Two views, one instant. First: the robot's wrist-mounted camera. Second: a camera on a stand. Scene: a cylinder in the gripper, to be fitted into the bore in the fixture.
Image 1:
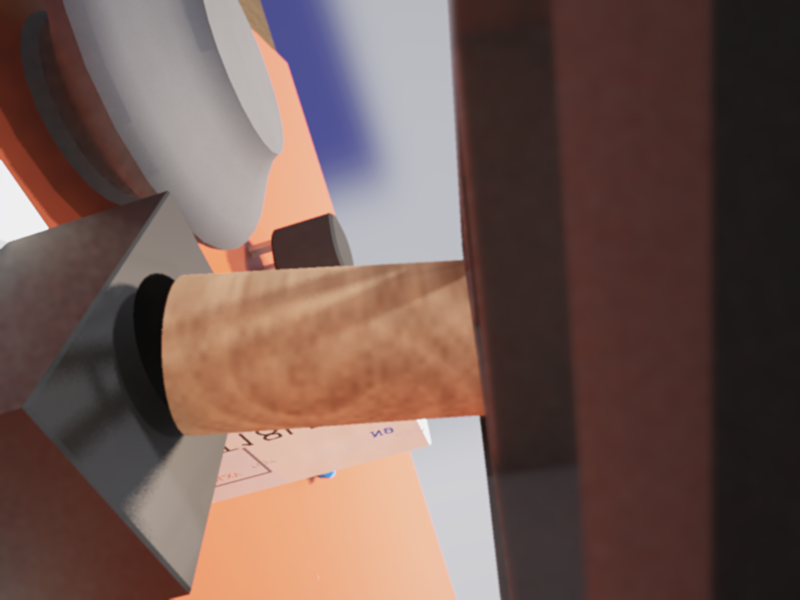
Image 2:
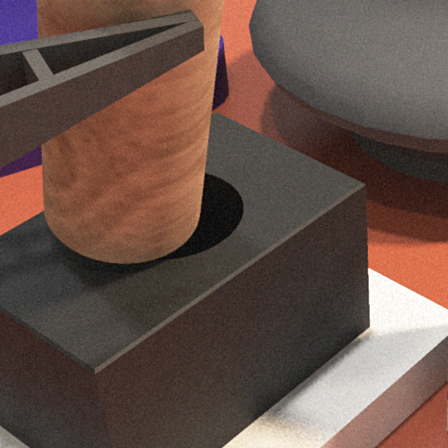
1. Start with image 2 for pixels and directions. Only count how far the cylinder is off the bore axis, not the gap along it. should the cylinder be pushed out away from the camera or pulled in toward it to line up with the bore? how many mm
pushed out away from the camera, 3.0 mm
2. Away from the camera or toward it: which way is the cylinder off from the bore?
toward
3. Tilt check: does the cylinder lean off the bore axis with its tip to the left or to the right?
left
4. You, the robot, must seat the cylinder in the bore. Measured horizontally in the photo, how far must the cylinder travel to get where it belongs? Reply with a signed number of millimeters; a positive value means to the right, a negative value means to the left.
+8.2 mm
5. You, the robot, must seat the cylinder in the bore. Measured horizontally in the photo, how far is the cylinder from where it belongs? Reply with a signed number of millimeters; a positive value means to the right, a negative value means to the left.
-8.2 mm
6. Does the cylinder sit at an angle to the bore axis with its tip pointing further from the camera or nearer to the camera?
further
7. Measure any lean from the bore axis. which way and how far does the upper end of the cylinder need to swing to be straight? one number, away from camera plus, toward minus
+12°
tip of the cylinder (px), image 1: (190, 354)
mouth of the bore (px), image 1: (178, 345)
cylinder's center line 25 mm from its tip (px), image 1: (328, 346)
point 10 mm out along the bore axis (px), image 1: (226, 331)
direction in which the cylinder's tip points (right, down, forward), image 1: [-1.00, 0.06, -0.06]
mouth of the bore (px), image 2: (168, 213)
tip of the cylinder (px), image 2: (123, 205)
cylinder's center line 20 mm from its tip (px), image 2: (126, 130)
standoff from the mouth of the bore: 5.7 mm
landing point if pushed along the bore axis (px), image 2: (127, 228)
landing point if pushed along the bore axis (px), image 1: (161, 363)
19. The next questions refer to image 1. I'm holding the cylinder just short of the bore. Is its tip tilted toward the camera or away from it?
Toward the camera.
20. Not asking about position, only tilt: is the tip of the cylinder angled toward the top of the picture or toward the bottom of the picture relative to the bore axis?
up
